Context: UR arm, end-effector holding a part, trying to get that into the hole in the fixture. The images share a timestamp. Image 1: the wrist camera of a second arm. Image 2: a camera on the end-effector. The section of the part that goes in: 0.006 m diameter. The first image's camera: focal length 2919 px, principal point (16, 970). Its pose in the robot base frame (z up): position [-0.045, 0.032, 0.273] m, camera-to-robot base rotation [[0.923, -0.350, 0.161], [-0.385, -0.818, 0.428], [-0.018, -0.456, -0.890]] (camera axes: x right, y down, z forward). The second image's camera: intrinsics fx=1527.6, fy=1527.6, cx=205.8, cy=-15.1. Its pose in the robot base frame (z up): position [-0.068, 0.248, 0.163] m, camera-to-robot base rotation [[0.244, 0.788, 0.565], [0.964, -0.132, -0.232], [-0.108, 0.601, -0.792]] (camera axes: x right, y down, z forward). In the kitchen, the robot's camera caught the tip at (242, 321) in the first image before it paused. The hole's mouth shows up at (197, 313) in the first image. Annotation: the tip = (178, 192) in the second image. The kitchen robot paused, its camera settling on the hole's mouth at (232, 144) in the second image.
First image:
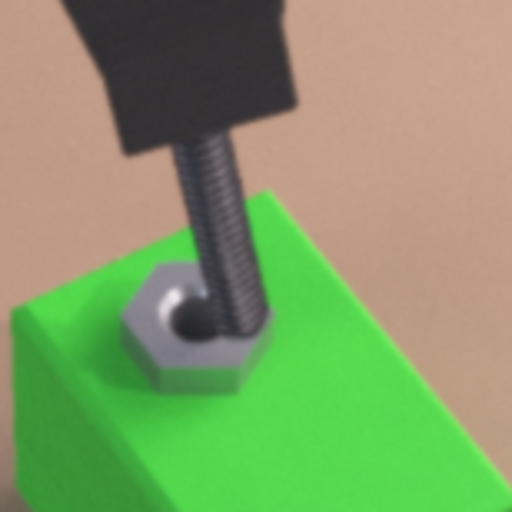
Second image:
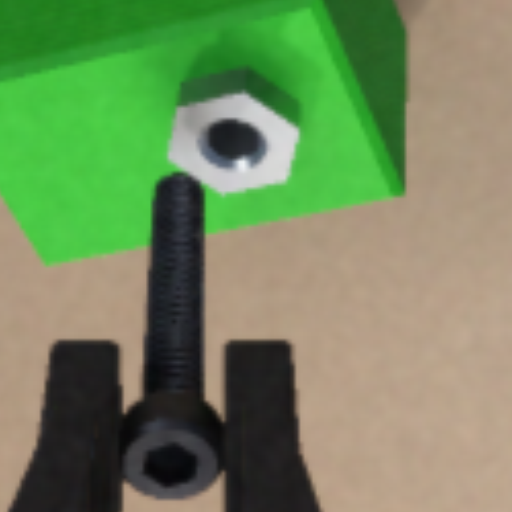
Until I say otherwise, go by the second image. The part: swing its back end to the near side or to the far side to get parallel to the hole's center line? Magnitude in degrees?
Far side, 12 deg
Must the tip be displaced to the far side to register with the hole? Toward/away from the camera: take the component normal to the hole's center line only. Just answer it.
No
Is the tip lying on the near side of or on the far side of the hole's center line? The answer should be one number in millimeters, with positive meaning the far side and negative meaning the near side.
4
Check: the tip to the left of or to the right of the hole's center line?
Left
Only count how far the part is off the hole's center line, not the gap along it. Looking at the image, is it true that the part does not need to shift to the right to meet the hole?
No
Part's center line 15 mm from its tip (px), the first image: (217, 213)
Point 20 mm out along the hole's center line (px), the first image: (205, 178)
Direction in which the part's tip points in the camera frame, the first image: [0.23, 0.51, 0.83]
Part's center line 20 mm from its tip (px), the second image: (175, 304)
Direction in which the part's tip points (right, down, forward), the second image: [0.00, -0.44, 0.90]
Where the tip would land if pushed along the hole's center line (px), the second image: (184, 163)
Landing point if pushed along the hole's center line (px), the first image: (240, 351)
